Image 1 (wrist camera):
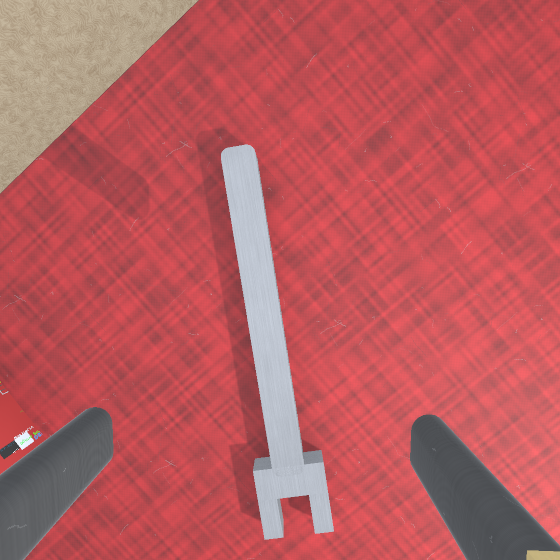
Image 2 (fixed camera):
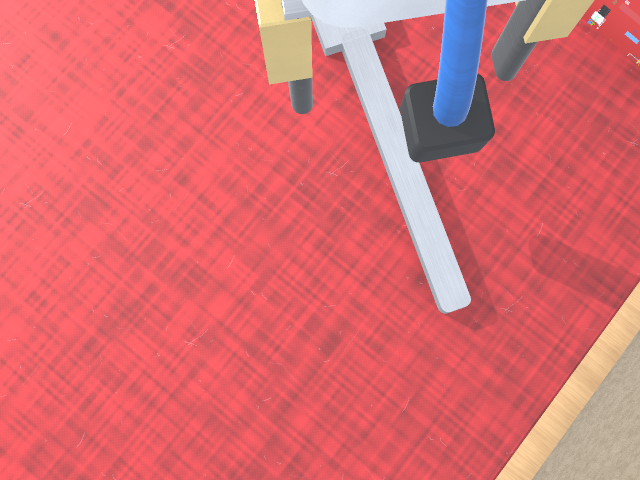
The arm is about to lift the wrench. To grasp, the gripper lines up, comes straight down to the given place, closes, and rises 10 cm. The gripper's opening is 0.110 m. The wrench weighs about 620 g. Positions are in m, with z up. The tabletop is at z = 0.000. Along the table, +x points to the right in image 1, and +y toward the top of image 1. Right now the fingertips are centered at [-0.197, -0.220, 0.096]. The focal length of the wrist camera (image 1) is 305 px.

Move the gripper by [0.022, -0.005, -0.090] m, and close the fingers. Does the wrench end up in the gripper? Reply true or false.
true
